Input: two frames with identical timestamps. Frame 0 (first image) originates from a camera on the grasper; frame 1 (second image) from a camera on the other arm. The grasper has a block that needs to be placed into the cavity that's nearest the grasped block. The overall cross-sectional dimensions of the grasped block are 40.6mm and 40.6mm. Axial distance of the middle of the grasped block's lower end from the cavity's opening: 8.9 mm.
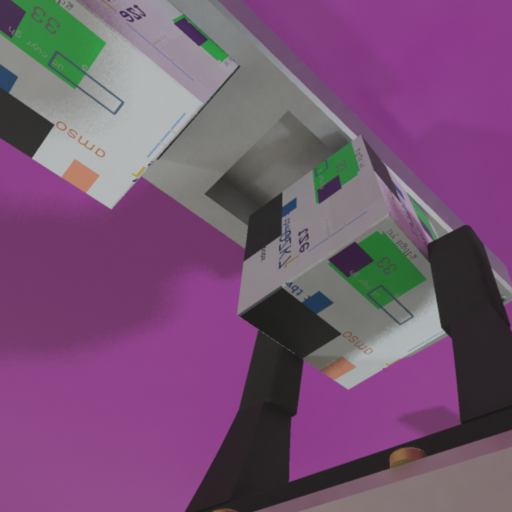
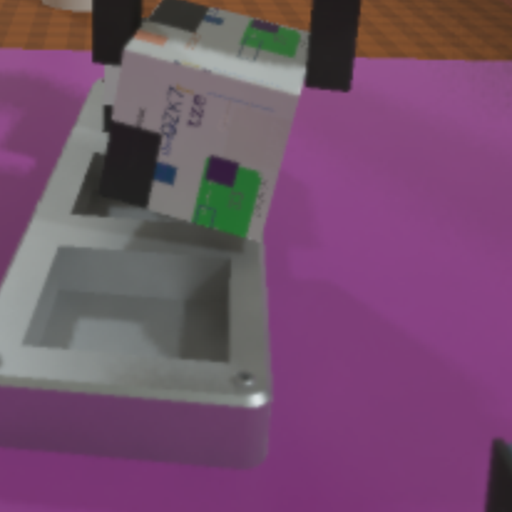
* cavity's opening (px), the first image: [295, 197]
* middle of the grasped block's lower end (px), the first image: [345, 220]
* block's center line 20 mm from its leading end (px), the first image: [354, 261]
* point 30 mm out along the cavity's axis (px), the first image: [277, 258]
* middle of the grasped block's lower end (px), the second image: [194, 179]
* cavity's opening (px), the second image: [156, 186]
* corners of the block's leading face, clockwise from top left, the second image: [139, 125], [279, 164], [259, 243], [97, 196]
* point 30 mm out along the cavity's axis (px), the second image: [161, 83]
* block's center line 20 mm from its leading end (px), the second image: [209, 111]
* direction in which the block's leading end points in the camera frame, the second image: [-0.18, 0.89, 0.42]
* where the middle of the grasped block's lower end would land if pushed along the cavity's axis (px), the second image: [192, 210]
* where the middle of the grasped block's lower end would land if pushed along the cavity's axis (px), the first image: [347, 204]

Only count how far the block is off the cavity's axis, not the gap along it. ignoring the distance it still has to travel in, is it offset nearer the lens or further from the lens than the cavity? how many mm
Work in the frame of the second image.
nearer the lens, 14 mm

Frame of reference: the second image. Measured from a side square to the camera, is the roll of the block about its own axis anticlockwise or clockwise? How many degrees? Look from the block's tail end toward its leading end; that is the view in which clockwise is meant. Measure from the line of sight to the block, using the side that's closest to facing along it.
5.0° clockwise

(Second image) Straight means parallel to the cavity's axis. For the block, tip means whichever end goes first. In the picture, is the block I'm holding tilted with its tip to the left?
Yes

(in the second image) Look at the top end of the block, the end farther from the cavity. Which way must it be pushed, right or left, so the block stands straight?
Left

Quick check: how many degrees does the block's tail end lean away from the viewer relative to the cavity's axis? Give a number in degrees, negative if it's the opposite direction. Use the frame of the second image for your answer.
-6.5

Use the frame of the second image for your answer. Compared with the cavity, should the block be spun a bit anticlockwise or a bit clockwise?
anticlockwise

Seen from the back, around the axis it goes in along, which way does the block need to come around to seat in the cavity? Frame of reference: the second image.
Counterclockwise
